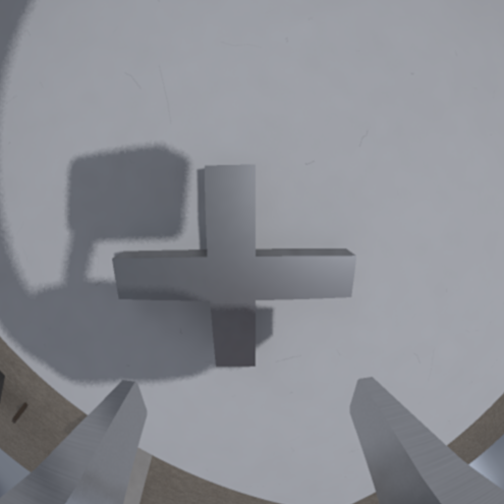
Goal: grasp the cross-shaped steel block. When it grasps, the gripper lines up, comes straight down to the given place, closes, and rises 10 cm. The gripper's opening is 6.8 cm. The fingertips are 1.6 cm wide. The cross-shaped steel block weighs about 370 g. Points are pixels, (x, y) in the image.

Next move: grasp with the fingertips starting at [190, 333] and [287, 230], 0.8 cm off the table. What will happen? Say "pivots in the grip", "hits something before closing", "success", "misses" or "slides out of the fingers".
success
